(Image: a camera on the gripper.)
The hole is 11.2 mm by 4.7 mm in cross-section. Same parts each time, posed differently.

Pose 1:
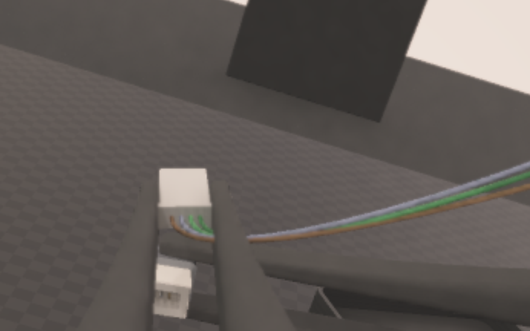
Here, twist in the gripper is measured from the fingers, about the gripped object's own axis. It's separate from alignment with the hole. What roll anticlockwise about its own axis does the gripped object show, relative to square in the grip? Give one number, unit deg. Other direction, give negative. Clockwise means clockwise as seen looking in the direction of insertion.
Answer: 0
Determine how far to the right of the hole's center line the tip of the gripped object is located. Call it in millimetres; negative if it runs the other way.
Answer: 5

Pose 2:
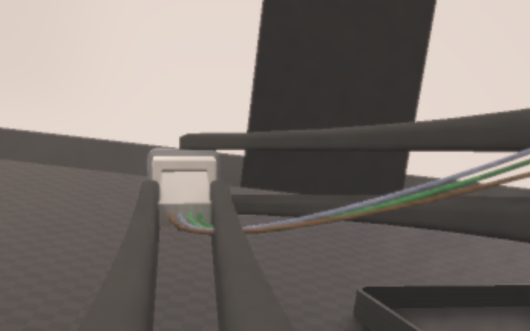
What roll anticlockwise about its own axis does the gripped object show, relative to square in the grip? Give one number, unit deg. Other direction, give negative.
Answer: 0
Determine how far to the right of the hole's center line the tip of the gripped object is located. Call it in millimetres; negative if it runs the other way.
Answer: 0

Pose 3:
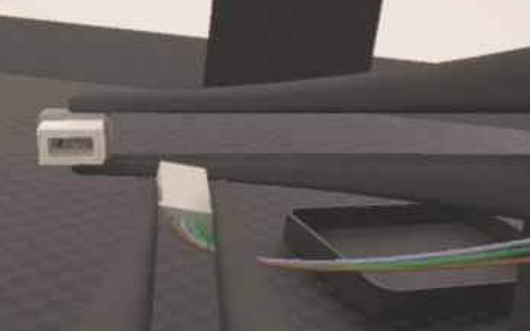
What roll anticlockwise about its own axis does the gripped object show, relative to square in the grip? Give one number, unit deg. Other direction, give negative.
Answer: -11
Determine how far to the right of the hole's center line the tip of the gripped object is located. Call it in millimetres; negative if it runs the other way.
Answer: 27

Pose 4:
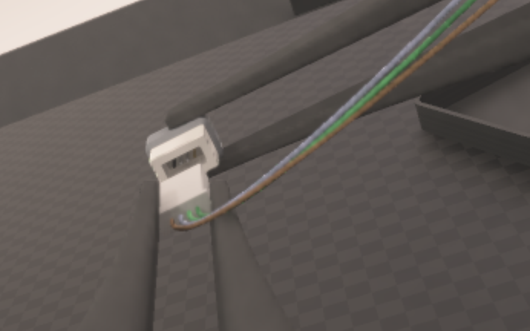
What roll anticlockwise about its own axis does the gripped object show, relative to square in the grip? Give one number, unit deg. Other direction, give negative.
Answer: 27
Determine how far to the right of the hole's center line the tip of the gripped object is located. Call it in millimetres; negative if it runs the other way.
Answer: 0

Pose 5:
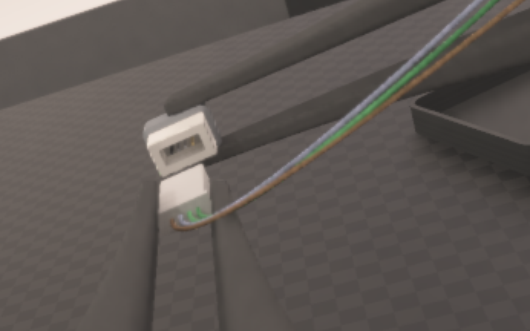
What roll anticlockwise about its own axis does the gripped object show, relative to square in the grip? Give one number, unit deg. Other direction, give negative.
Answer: 24
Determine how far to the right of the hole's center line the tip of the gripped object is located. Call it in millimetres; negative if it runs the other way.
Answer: 1

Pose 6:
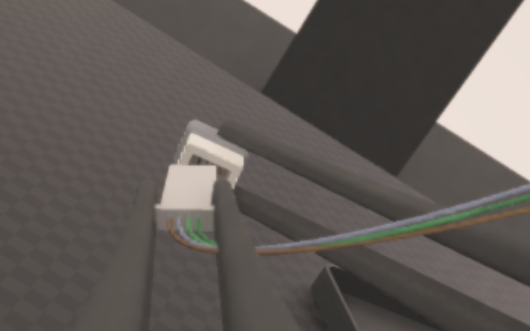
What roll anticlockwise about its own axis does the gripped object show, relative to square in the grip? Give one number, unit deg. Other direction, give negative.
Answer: 1
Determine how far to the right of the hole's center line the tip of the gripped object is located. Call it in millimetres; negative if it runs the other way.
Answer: -3

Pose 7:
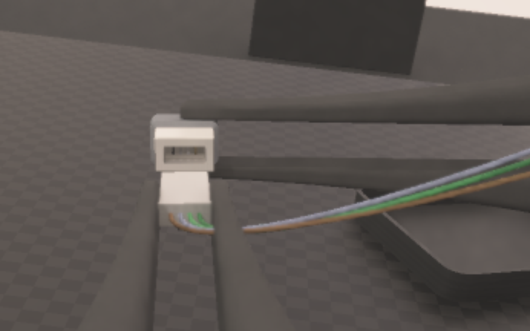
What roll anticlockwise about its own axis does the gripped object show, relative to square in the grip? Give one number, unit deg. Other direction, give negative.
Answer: 0
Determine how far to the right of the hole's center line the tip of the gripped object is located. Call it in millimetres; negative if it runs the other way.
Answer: 0

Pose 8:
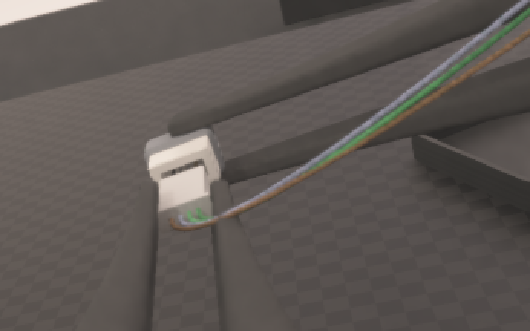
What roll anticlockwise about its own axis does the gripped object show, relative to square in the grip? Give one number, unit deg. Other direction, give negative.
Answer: 20
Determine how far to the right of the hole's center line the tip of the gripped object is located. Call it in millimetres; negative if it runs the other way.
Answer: 0
